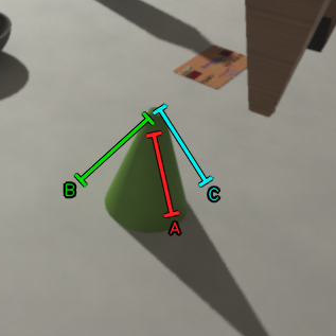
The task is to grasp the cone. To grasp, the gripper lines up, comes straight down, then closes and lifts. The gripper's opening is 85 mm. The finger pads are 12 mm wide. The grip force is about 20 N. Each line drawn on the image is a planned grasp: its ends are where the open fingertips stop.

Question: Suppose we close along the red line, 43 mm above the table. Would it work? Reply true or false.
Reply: true
